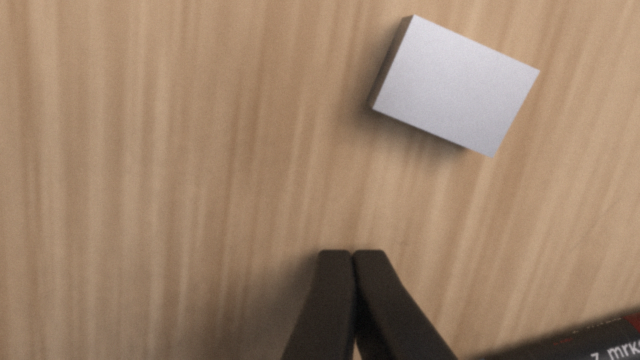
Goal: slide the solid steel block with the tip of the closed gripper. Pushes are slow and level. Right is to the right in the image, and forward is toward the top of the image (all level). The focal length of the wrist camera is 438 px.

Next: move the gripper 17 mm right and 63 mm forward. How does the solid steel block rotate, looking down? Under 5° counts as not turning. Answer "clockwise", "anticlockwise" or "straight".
clockwise

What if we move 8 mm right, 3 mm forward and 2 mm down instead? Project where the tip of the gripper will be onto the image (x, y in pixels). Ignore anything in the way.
(379, 268)
